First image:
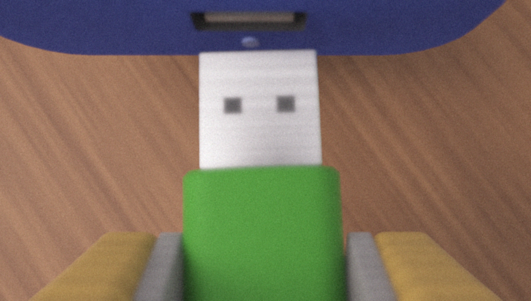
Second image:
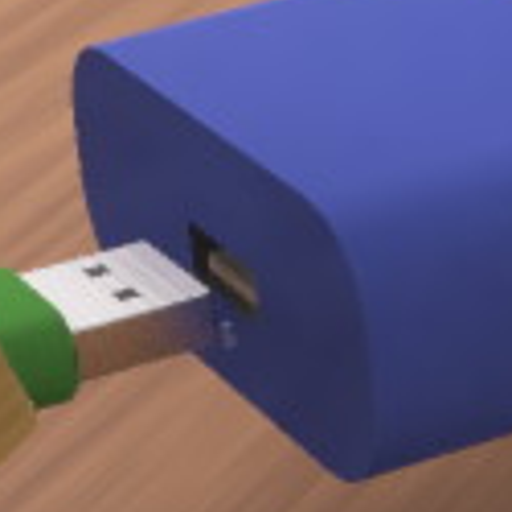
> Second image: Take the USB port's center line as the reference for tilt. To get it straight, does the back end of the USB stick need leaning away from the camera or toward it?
Away from the camera
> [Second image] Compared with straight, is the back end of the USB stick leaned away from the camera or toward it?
Toward the camera
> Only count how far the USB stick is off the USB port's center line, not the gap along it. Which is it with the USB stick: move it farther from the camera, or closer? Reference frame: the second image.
Move it farther from the camera, 1 mm.
